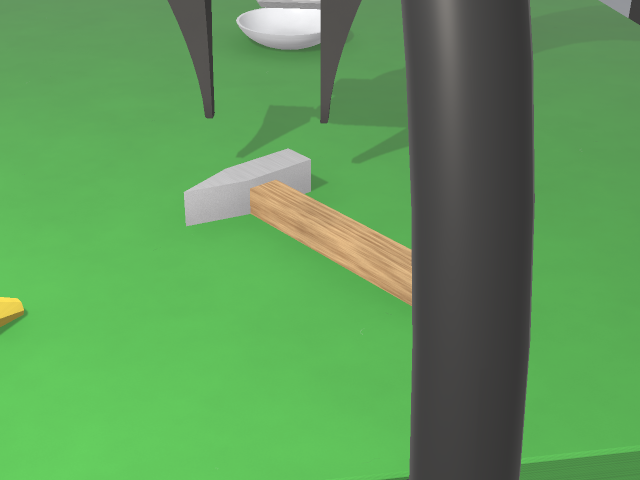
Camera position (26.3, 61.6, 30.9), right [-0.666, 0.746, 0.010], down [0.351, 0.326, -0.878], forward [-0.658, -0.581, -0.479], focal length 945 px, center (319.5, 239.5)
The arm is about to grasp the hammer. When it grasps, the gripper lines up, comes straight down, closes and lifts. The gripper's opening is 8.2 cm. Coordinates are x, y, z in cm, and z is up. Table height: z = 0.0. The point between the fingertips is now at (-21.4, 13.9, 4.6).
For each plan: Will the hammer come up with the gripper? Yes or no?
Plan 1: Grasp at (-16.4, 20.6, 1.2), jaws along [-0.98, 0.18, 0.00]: Yes
